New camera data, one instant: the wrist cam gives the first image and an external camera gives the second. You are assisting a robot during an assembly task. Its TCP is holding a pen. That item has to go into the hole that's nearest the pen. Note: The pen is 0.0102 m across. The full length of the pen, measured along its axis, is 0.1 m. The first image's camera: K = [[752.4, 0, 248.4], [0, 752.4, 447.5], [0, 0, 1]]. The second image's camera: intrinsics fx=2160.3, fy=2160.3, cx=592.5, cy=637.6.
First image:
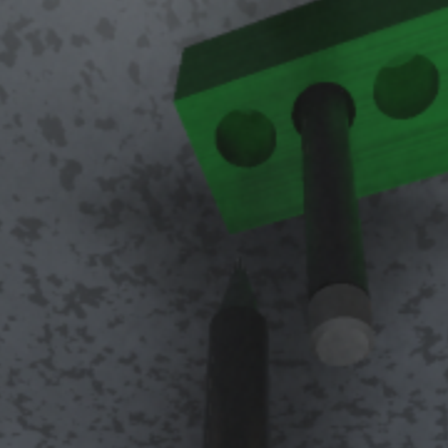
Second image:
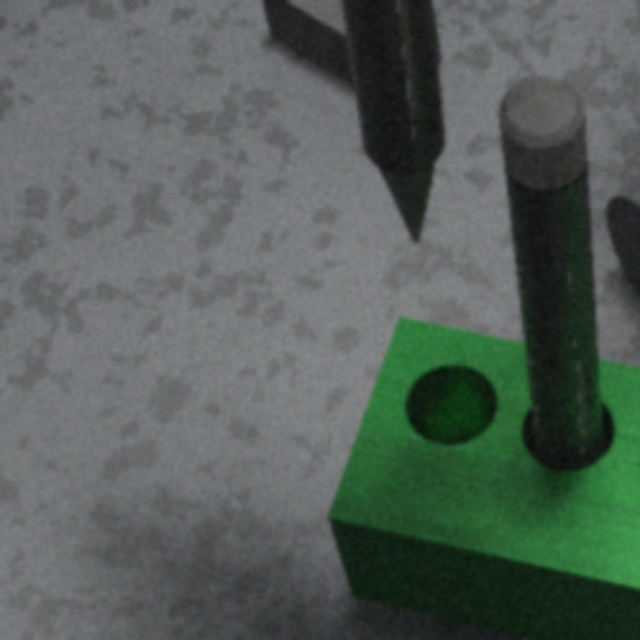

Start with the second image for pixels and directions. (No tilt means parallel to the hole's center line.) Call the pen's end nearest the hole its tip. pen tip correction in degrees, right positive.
2.0
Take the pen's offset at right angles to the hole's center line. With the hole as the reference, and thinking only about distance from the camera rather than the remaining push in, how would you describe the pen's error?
Closer to the camera than the target
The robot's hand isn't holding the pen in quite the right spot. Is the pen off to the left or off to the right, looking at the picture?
It's off to the left.
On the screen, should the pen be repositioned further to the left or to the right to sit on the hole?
It should be repositioned further to the right.
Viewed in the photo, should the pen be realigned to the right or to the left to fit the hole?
Right
